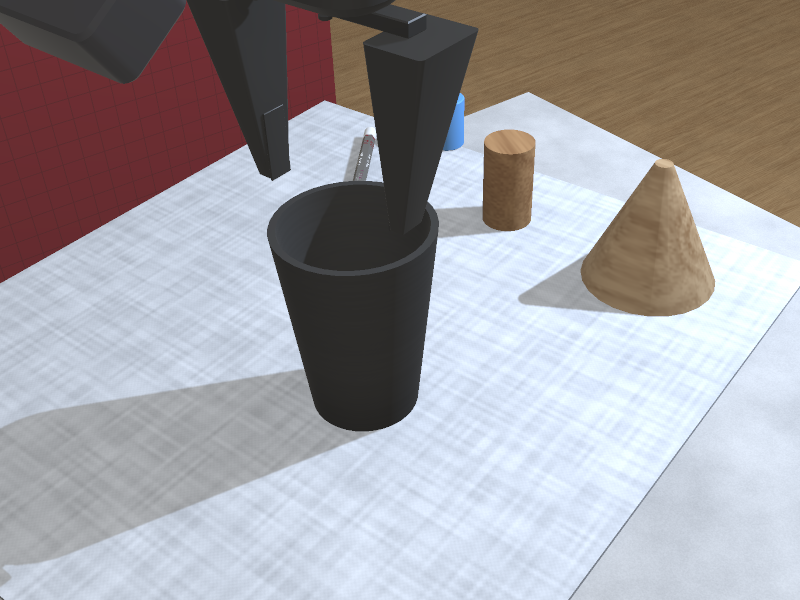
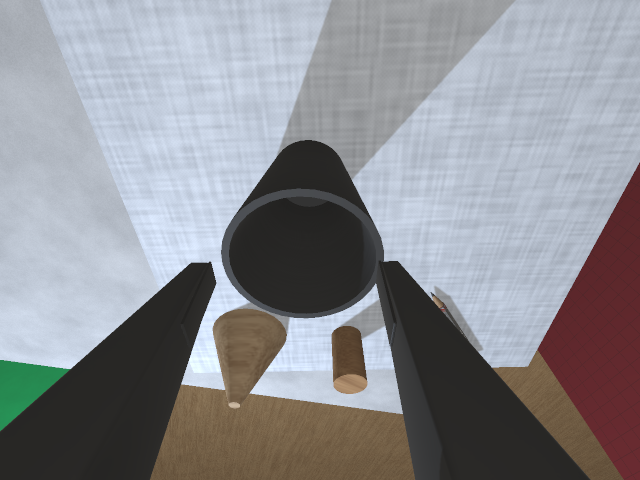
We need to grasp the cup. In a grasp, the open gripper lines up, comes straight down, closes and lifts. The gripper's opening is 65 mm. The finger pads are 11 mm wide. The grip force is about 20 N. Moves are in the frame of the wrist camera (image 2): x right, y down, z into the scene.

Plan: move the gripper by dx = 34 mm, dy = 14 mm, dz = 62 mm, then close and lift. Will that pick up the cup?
No.
